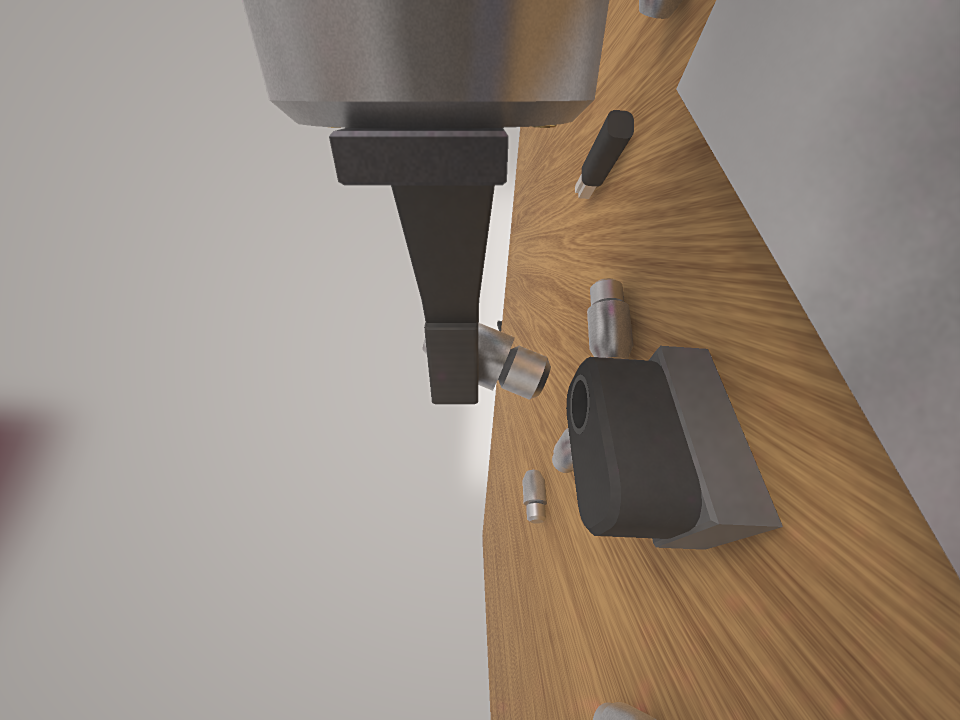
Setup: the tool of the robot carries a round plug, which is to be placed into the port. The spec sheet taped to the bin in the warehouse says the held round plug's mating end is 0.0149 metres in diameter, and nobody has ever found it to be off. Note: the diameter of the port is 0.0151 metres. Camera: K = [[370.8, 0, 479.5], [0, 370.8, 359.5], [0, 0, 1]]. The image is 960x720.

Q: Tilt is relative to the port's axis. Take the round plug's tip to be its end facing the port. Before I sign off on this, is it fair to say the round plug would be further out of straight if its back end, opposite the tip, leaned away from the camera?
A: Yes

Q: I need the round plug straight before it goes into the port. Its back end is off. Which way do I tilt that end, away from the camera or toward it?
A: Toward the camera.

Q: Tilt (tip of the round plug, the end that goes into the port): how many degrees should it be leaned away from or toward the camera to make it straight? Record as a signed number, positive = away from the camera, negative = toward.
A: 5°

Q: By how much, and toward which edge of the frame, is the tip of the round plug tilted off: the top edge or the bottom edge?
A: 19° toward the bottom edge

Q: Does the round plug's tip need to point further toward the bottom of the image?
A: No

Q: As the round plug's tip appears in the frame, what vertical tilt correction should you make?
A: Tip tilted up

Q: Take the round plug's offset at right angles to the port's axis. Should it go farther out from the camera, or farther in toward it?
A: Farther in toward the camera, 2.9 mm.

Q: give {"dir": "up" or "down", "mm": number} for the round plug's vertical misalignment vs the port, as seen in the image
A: {"dir": "up", "mm": 6.7}

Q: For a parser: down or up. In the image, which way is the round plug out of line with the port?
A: up
